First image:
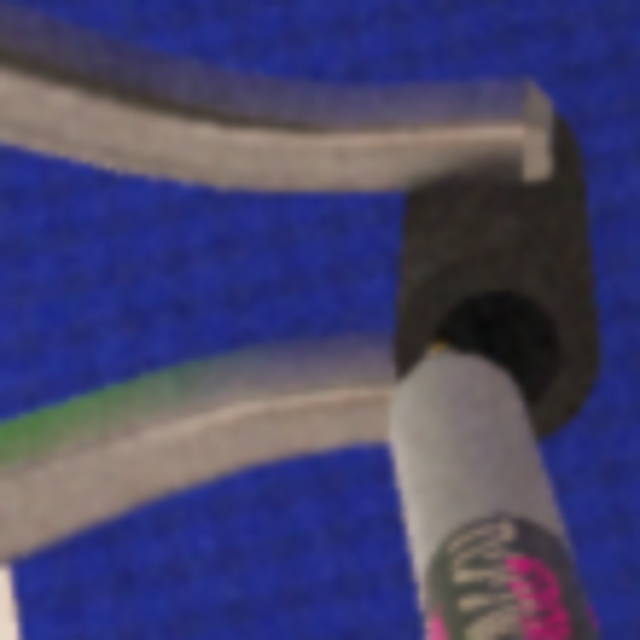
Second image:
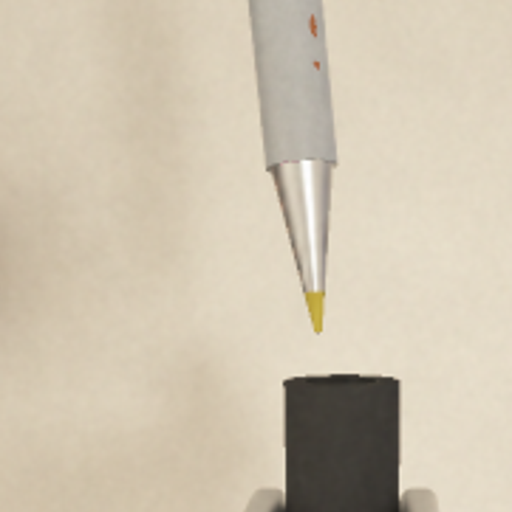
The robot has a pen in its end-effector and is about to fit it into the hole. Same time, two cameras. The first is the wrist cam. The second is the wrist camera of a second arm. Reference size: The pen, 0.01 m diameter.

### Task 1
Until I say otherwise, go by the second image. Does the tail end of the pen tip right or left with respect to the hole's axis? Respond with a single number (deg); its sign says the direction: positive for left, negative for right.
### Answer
5
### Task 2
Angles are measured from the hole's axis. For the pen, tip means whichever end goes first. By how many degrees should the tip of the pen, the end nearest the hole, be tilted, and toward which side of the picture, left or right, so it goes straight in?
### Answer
5° to the left
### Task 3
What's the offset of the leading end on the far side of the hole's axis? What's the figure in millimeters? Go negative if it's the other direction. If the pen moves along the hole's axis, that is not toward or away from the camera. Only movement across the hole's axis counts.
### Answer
-4.4
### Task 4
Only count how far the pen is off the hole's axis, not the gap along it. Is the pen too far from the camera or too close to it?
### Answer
Too close to the camera, by 4.4 mm.
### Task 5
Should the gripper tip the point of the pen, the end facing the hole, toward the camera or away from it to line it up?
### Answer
Away from it
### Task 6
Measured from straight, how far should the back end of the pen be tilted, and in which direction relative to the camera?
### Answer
5°, toward the camera
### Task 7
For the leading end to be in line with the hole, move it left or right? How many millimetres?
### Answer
right, 3.2 mm
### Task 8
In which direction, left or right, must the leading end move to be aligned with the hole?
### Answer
right
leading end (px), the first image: (438, 349)
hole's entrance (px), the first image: (497, 352)
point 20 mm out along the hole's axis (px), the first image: (498, 437)
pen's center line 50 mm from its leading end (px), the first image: (483, 524)
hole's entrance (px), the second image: (341, 380)
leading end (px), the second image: (318, 332)
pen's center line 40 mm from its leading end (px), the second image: (288, 34)
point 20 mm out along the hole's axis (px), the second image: (340, 240)
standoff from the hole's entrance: 7.3 mm
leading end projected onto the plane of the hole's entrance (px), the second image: (319, 384)
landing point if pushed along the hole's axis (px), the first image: (439, 320)
